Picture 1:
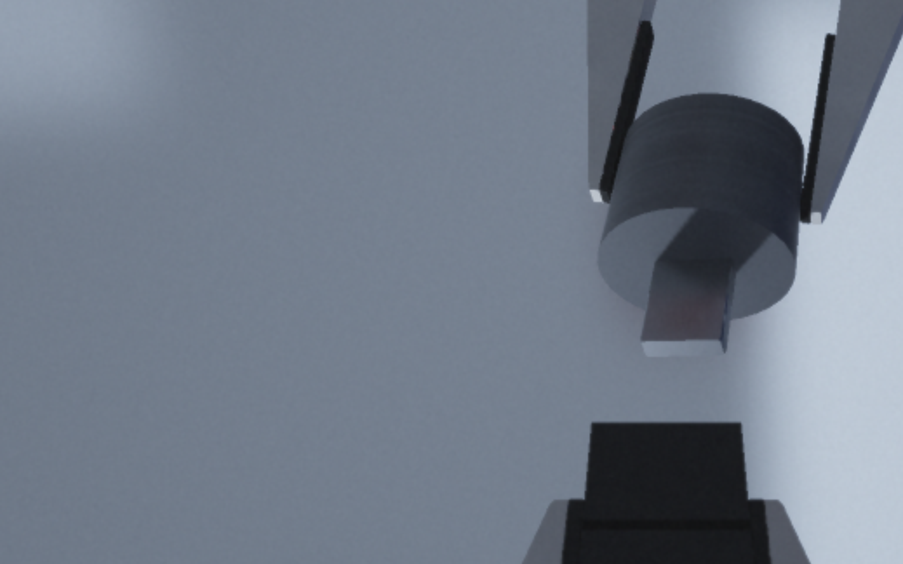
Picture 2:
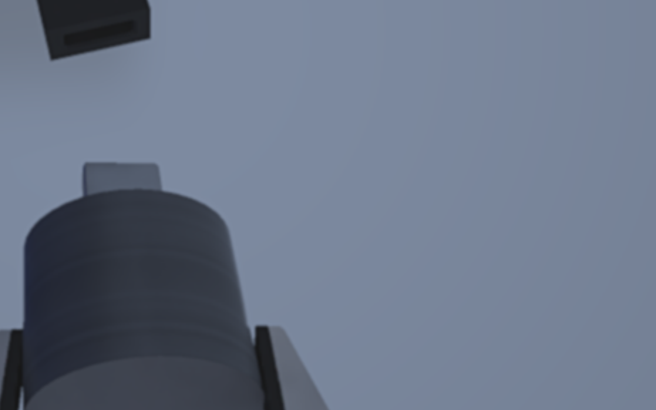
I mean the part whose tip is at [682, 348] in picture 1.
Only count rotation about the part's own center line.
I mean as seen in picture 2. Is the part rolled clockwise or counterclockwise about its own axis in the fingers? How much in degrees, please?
Clockwise, 7.7°
